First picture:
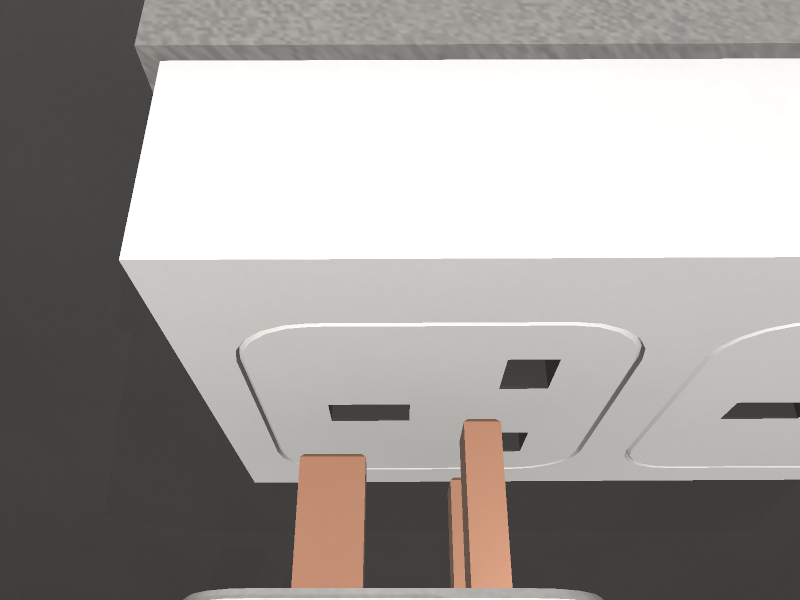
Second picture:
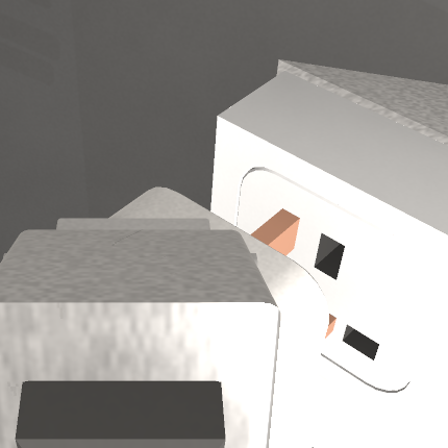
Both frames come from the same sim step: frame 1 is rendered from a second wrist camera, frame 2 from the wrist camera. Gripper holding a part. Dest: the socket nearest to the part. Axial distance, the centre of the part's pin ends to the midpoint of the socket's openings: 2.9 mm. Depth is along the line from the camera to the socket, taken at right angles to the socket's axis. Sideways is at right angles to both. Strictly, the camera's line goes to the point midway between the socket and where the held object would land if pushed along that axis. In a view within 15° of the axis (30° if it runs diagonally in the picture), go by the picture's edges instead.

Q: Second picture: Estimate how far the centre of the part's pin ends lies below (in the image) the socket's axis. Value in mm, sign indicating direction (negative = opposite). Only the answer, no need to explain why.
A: -9.2

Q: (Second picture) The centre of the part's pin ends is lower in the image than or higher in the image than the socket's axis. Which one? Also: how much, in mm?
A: higher, 9.2 mm

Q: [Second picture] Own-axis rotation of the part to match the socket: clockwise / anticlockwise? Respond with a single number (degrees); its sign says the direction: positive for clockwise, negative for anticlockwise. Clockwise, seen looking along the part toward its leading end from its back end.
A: 0

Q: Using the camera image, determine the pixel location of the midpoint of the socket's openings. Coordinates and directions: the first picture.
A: [433, 412]

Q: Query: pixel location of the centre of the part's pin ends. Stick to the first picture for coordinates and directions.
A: [394, 457]

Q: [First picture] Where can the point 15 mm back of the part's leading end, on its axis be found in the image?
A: [393, 585]

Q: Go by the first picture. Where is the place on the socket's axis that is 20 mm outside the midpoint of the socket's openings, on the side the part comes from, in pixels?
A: [439, 593]

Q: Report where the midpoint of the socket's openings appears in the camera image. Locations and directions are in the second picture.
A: [322, 283]

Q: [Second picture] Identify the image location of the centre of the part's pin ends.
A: [284, 255]

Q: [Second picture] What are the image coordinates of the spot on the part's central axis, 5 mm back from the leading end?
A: [269, 268]

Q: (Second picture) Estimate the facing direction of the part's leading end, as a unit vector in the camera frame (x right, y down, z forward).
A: [0.68, -0.55, 0.49]

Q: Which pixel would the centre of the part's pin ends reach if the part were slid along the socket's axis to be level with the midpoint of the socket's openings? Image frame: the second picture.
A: [293, 247]

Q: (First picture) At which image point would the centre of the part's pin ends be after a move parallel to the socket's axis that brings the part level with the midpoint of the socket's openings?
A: [394, 435]
